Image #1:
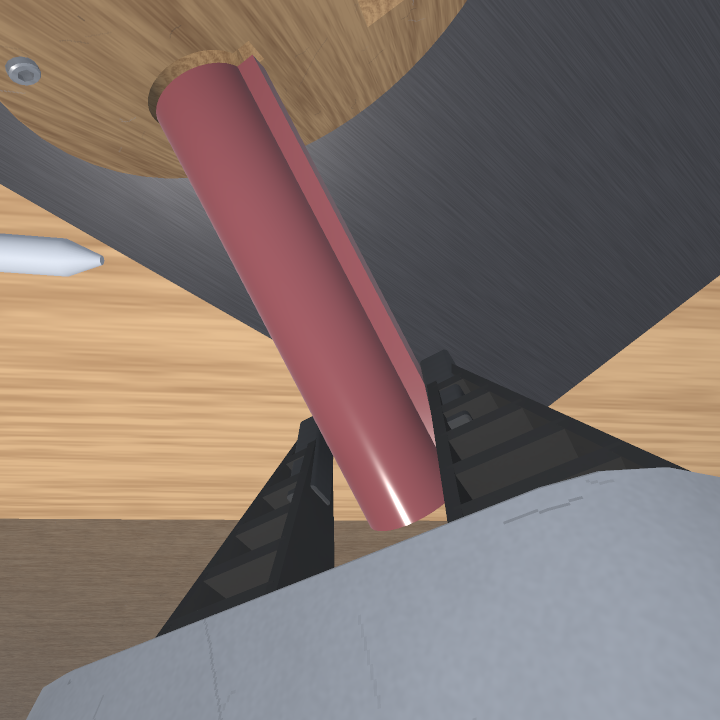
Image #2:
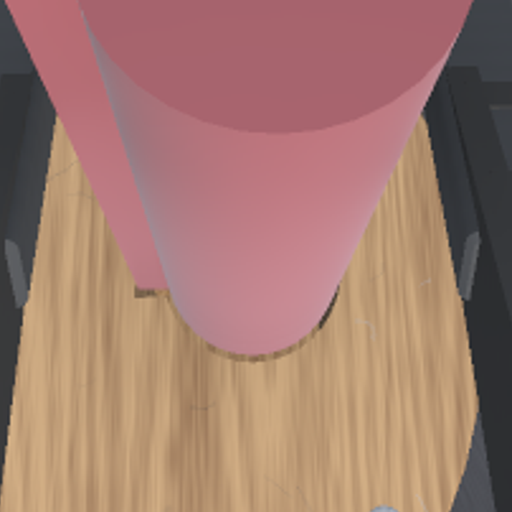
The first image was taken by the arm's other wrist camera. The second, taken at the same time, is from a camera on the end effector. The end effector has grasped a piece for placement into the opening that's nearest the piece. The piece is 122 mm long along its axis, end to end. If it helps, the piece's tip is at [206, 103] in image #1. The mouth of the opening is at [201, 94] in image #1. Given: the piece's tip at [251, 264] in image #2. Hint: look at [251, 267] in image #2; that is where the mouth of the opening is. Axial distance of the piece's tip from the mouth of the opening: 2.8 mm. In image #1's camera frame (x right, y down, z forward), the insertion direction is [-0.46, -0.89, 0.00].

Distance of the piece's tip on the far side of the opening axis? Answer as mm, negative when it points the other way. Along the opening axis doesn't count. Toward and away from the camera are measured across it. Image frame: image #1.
0.0
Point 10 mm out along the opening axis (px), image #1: [218, 126]
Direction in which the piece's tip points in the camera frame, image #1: [-0.46, -0.89, 0.00]
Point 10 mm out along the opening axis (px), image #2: [252, 256]
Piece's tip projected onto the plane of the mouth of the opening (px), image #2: [251, 267]
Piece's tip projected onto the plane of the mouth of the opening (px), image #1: [201, 93]
